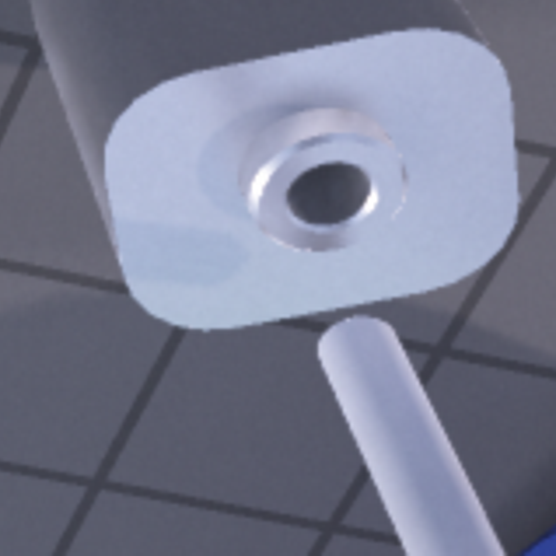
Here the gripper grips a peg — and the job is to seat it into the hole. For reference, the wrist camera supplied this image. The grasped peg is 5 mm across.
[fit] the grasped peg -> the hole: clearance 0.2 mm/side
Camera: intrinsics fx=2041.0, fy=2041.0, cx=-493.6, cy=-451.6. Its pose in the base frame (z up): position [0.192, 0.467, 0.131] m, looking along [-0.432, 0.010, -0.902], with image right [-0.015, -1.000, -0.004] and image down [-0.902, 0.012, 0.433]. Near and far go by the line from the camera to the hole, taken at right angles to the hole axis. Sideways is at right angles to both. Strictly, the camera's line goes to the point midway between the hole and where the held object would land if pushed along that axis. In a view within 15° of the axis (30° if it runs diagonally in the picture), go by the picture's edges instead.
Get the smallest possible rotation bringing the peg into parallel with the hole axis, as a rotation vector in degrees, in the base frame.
[1, -2, 0]

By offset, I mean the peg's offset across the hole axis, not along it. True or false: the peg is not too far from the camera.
False

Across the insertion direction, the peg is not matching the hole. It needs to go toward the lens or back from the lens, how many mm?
Toward the lens, 9.0 mm.

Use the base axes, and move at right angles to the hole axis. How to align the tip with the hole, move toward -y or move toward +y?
+y

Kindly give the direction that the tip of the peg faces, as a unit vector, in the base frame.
[-0.03, -0.02, -1.00]

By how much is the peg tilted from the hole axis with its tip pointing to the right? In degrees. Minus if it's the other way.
0

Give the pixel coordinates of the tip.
[355, 342]

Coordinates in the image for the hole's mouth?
[330, 197]

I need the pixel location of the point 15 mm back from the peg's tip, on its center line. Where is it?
[447, 537]

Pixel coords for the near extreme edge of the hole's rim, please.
[317, 169]

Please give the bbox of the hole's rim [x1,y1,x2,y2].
[288, 165, 373, 228]

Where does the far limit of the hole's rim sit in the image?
[344, 225]

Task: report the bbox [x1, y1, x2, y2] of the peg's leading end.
[316, 313, 394, 371]

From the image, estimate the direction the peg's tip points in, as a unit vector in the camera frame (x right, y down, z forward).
[0.02, -0.41, 0.91]

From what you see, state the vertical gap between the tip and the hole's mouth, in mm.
3.5 mm

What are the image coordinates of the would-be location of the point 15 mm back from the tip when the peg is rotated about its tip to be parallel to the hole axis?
[450, 542]
